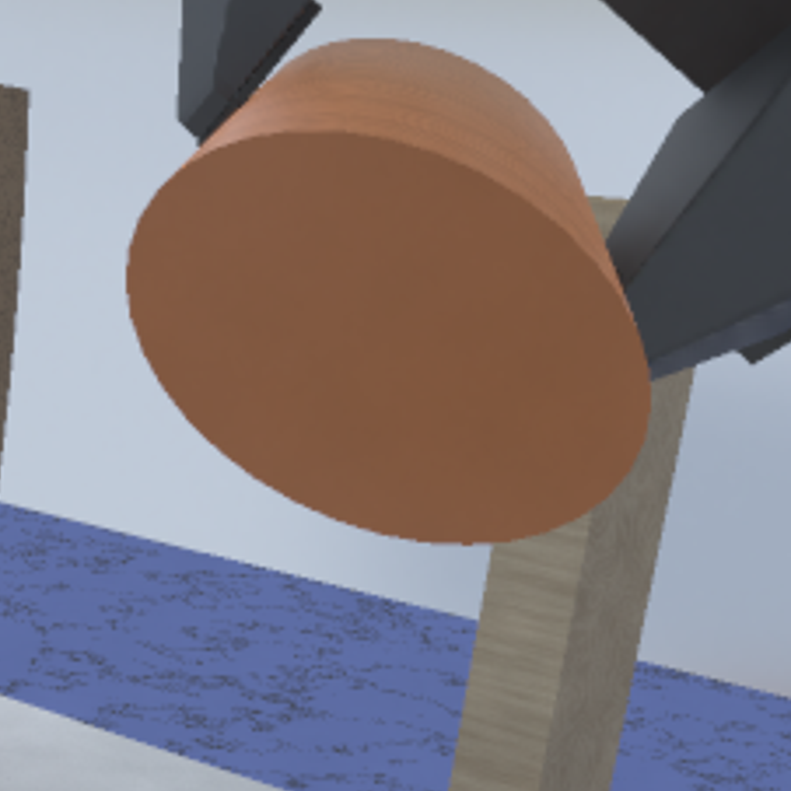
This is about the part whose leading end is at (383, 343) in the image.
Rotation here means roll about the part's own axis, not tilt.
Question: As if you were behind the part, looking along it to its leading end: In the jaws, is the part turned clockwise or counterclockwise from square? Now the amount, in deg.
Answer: Clockwise, 13.7°
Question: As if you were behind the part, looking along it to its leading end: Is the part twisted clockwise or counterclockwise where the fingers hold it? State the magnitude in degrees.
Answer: Clockwise, 13.7°
